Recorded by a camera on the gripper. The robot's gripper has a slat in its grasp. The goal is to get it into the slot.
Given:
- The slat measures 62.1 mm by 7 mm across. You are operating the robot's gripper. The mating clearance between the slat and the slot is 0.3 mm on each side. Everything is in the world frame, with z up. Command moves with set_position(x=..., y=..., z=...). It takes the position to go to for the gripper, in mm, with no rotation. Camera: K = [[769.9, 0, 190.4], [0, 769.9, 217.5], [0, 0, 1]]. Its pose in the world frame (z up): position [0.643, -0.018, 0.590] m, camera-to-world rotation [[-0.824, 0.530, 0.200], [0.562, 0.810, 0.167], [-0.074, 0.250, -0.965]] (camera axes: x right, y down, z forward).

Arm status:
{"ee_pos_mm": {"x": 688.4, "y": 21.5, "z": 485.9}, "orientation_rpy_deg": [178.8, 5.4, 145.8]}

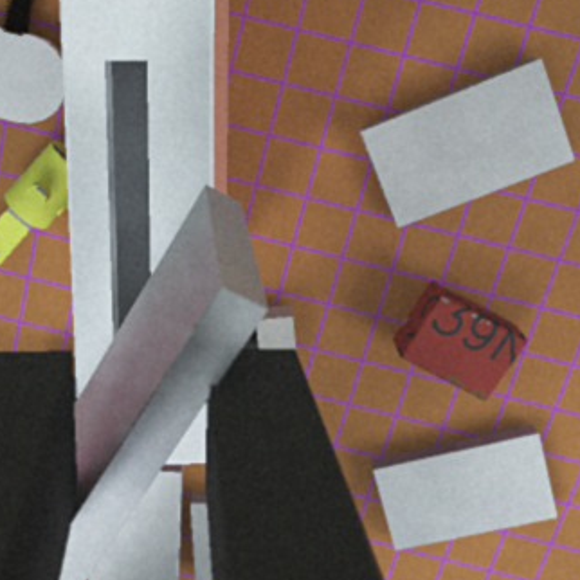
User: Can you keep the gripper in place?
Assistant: set_position(x=688.4, y=21.5, z=485.9)

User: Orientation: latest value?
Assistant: [178.8, 5.4, 145.8]

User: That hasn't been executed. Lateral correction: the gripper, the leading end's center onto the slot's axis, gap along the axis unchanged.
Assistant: set_position(x=680.3, y=6.6, z=486.0)
